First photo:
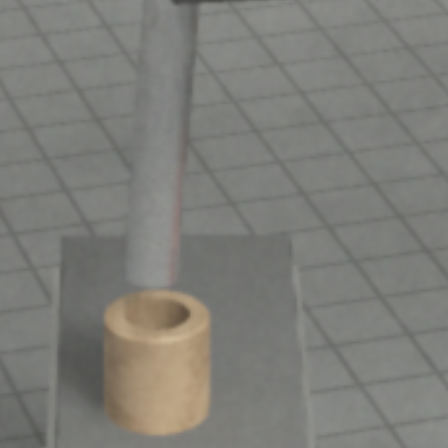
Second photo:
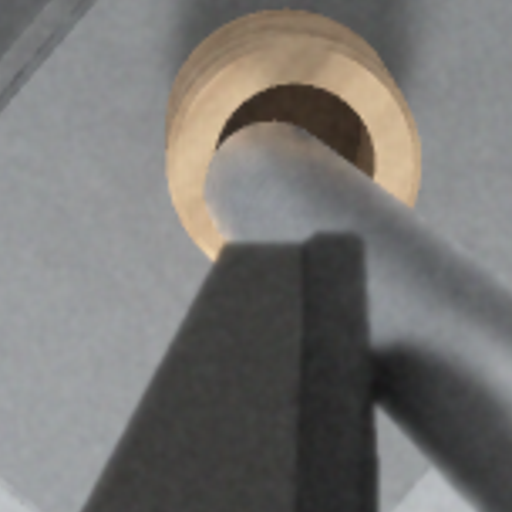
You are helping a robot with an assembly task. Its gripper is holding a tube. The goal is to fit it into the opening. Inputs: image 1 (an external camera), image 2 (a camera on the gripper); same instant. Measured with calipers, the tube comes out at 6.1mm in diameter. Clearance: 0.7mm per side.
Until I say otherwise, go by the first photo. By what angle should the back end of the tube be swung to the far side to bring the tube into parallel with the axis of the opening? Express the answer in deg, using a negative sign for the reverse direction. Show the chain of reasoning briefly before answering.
If it were straight, the tube would be seen about 62° from end-on
It's seen about 67° from end-on
Its back end leans 67 - 62 = 5° to the far side, so its tip points to the near side
=> -5
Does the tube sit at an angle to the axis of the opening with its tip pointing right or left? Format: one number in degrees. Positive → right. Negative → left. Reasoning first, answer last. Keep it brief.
Tip at [149, 276]
30 mm back along its center line: [170, 17]
If it were straight, that would be at [149, 25]
The difference has a component of 20.5 px right
At about 9.46 px/mm, that's 20.5 / 9.46 = 2.2 mm
Its back end leans asin(2.2 / 30) = 4° that way, so its tip points left
=> -4
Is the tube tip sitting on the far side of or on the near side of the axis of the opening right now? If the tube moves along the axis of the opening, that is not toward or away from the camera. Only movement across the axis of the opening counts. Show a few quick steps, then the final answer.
Tip at [149, 276], opening at [156, 313]
Gap along the axis ≈ 5.3 mm
Pushed straight in, it lands at [150, 318]
Its miss has a component of 4.8 px to the near side
Scale that way ≈ 4.37 px/mm
Offset = 4.8 / 4.37 = 1.1 mm
=> near side
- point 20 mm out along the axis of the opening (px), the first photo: [156, 151]
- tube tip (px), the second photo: [271, 189]
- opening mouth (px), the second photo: [294, 164]
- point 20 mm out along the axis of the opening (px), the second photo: [316, 236]
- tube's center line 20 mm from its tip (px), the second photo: [347, 257]
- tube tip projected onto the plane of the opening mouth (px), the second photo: [267, 171]
